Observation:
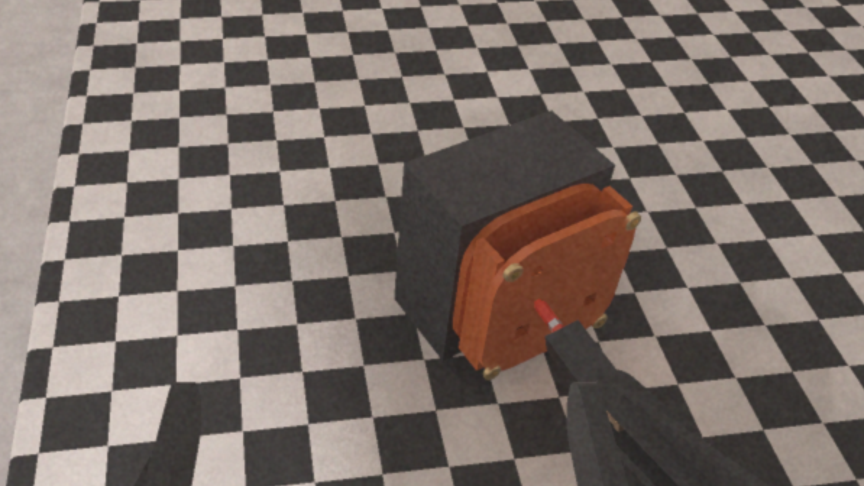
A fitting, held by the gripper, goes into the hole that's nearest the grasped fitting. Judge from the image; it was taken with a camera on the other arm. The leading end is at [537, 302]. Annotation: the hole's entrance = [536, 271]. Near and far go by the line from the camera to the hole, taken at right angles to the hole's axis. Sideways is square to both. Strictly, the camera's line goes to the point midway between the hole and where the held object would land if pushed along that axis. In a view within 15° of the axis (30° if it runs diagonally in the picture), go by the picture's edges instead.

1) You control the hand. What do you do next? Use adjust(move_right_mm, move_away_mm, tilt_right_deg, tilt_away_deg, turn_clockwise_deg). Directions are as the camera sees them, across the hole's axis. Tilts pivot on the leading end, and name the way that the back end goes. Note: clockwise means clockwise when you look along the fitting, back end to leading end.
adjust(6.6, -1.6, 5, 6, 14)
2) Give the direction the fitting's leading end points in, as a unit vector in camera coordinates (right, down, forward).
[-0.38, -0.64, 0.66]
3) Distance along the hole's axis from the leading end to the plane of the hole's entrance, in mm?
8 mm
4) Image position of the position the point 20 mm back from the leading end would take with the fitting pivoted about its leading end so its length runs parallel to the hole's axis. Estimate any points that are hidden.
[576, 343]
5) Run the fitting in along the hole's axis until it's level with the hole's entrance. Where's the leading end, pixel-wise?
[523, 286]
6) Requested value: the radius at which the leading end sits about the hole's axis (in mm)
7
